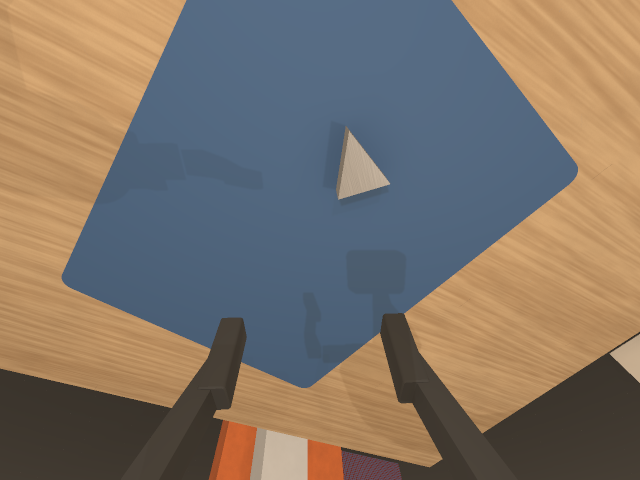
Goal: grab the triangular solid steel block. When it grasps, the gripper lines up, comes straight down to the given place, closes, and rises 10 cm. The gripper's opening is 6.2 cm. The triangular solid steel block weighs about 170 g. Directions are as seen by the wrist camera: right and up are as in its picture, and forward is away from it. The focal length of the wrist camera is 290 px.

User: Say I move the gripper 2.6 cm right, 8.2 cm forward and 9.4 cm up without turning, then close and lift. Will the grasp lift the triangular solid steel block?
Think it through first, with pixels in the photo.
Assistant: Open fingertips: (309, 167) and (393, 165)
Their height above the table: 2.4 cm
Way in: clear.
Between the pads: nothing. They close 0.3 cm short of it.
Answer: No.
